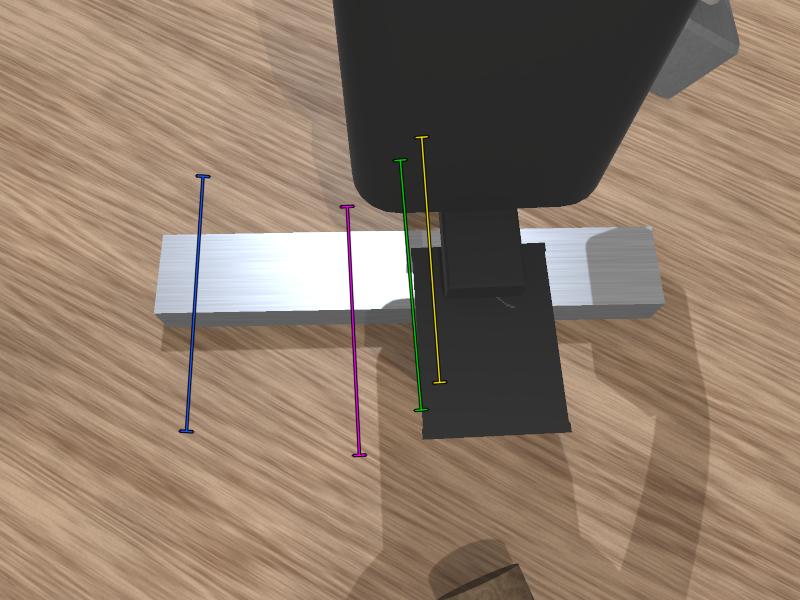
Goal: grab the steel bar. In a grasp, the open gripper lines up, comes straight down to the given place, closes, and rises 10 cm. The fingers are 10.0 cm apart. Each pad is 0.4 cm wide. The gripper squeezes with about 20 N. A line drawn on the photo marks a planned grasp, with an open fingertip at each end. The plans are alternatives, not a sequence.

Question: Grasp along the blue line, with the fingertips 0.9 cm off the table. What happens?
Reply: It swings in the fingers, since they grip too far from its center of mass.

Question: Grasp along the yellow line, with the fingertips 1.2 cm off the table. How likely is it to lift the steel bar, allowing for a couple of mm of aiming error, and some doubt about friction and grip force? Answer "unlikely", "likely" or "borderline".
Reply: likely
